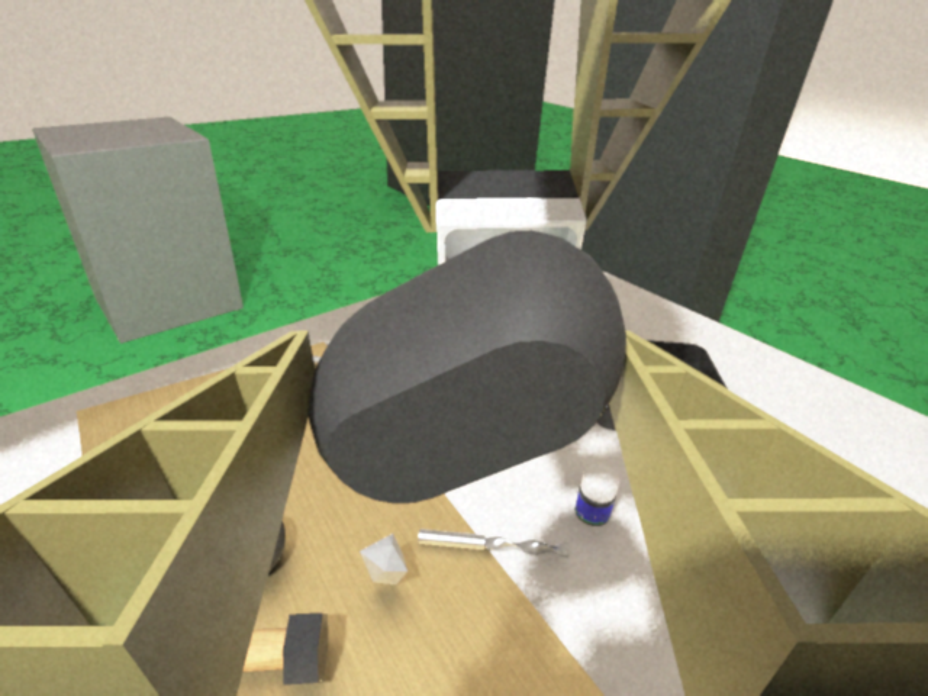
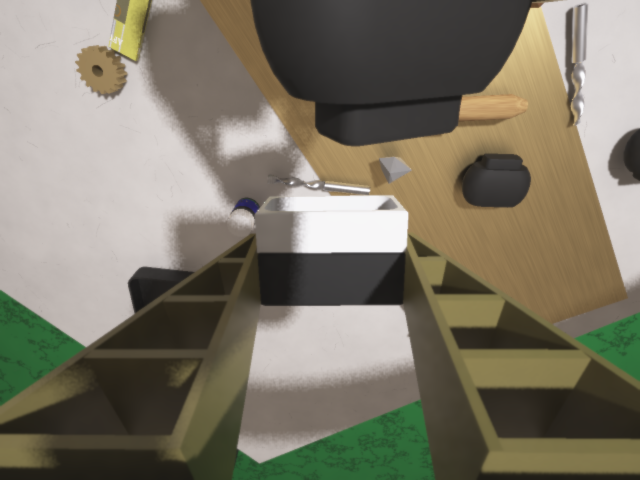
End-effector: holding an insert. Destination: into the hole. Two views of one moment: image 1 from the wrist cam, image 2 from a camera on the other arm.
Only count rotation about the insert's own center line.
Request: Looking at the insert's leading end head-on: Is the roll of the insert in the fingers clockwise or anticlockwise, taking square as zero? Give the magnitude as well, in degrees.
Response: Clockwise, 30 degrees
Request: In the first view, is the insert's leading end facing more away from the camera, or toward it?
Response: Away
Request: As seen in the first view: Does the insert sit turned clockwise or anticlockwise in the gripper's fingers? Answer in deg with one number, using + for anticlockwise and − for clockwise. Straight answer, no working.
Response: 30
